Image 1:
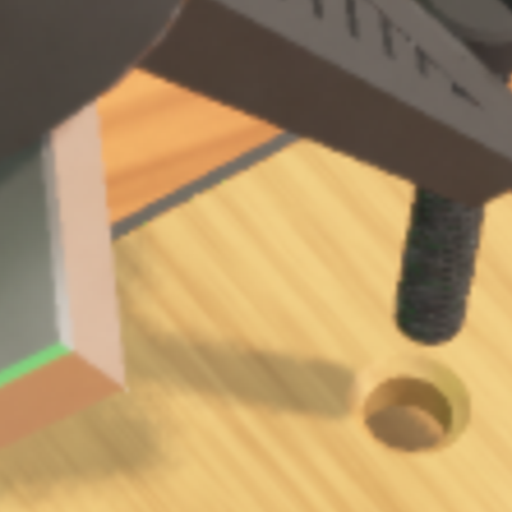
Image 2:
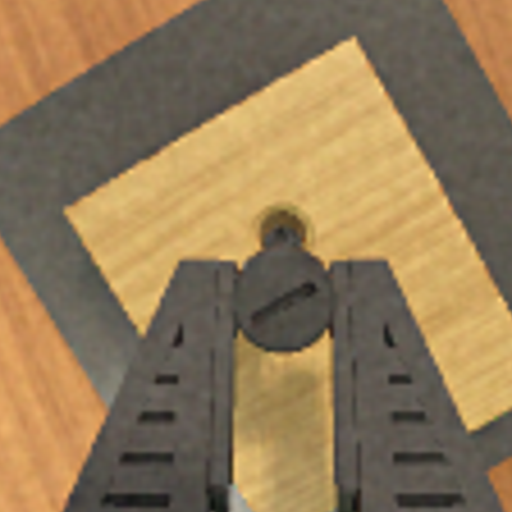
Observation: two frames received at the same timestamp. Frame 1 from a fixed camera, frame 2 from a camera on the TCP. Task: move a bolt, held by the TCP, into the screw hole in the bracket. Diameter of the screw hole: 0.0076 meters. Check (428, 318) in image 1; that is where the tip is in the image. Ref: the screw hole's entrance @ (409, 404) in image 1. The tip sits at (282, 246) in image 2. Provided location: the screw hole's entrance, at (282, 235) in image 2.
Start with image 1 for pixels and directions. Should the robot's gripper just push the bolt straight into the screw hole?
Yes. It's lined up and straight, so guide it straight in.
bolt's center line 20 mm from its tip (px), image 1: (456, 165)
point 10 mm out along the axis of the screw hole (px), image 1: (423, 334)
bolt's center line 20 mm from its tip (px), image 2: (283, 268)
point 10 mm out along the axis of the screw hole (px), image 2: (282, 244)
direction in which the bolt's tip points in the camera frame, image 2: [0.00, -0.22, 0.98]
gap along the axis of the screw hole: 12.3 mm
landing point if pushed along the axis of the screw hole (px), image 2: (282, 235)
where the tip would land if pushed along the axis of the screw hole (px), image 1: (411, 405)
